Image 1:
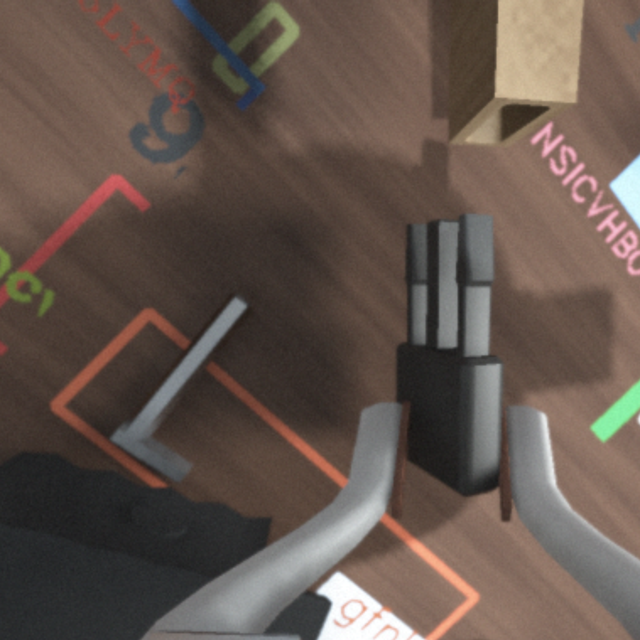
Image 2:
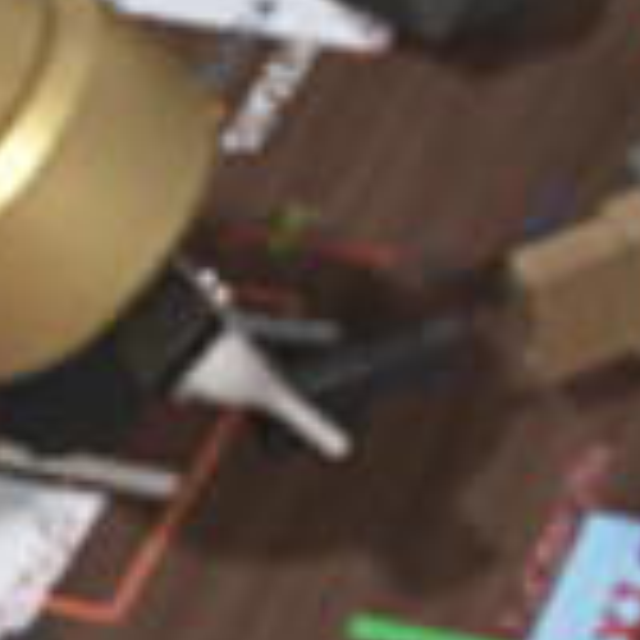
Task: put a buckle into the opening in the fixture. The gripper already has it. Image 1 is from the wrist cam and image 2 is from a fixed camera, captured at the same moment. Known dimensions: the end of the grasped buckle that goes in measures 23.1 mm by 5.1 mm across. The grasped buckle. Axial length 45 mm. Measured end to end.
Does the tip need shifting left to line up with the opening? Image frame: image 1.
no

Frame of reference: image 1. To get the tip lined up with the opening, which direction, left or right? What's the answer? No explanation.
right

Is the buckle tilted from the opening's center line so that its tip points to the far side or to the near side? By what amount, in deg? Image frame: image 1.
far side, 2°

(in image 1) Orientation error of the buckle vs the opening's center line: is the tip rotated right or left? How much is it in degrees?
left, 1°

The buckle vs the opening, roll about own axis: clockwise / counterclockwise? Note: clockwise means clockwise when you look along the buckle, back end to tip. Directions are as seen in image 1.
clockwise

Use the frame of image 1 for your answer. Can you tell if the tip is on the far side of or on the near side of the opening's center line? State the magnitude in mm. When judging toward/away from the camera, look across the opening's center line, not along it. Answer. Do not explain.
far side, 5 mm

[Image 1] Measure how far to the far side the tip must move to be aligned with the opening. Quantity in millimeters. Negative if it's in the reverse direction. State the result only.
-5

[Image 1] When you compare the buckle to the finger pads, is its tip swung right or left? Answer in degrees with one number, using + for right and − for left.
0

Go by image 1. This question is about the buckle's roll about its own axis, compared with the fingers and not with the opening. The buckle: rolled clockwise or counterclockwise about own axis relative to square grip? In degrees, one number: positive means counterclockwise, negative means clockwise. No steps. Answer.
-31

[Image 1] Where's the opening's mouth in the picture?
(502, 126)

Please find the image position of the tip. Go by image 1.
(446, 220)

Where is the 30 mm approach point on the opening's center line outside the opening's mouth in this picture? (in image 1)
(494, 323)

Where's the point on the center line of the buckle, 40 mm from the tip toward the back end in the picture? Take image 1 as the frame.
(443, 448)

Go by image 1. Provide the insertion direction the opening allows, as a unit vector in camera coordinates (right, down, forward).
[0.01, -0.97, -0.25]

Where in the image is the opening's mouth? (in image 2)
(525, 321)

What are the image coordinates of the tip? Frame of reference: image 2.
(457, 347)

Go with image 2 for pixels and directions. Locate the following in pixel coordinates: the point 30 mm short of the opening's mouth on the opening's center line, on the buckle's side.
(396, 373)

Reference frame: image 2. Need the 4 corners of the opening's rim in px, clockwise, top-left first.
(512, 269), (526, 287), (537, 371), (524, 353)

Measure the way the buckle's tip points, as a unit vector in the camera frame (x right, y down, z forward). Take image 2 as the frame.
[0.87, -0.35, 0.36]

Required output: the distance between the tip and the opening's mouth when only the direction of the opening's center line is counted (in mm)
13 mm

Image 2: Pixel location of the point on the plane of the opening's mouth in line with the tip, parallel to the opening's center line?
(514, 324)

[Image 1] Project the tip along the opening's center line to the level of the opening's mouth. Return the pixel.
(447, 133)
